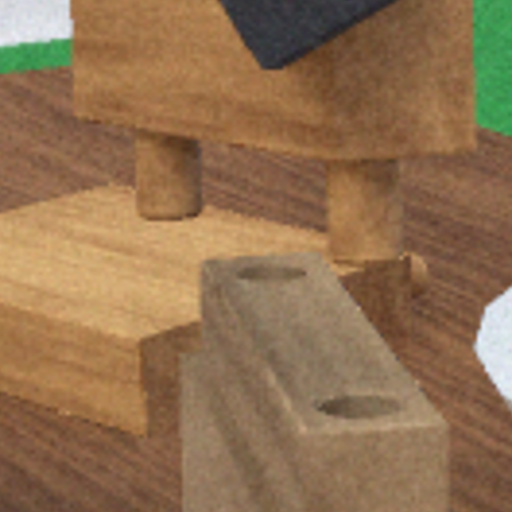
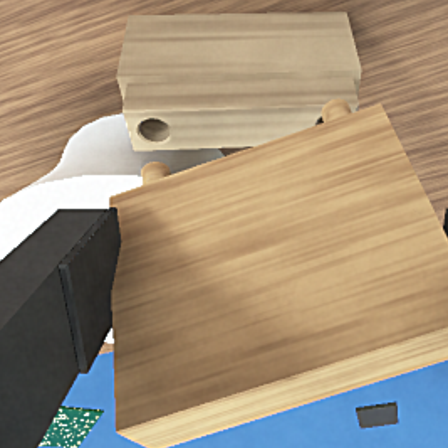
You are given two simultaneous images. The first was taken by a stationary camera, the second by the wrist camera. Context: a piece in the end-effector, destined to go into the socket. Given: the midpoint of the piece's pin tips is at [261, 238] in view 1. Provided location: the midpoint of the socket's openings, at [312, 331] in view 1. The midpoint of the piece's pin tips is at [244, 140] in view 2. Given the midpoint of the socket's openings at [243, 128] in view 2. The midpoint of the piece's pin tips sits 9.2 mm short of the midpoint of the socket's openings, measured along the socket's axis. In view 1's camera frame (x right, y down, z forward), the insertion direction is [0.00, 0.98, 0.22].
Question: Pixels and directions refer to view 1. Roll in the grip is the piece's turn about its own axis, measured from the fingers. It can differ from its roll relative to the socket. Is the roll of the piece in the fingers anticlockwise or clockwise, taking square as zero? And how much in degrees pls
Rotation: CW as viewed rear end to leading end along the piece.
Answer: Anticlockwise, 15 deg
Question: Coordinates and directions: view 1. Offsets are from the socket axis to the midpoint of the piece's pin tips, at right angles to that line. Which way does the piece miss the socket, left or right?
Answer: left
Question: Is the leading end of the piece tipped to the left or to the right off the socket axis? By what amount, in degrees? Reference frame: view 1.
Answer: Right, 1 deg
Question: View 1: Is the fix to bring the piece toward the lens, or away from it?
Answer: Away from the lens, 1 mm.
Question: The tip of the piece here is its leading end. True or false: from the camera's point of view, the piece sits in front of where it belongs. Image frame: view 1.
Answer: True
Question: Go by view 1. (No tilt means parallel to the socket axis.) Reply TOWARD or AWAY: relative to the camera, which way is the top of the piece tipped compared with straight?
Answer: AWAY
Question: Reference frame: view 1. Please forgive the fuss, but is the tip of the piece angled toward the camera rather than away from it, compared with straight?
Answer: Yes
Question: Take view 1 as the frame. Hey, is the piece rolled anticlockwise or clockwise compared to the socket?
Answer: Anticlockwise
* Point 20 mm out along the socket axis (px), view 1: [309, 122]
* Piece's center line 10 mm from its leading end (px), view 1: [257, 130]
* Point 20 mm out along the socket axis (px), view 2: [246, 189]
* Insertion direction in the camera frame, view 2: [-0.08, -0.80, 0.59]
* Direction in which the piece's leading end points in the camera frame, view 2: [-0.23, -0.79, 0.57]
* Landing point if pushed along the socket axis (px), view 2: [243, 113]
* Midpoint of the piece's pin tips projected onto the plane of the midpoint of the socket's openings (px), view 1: [262, 335]
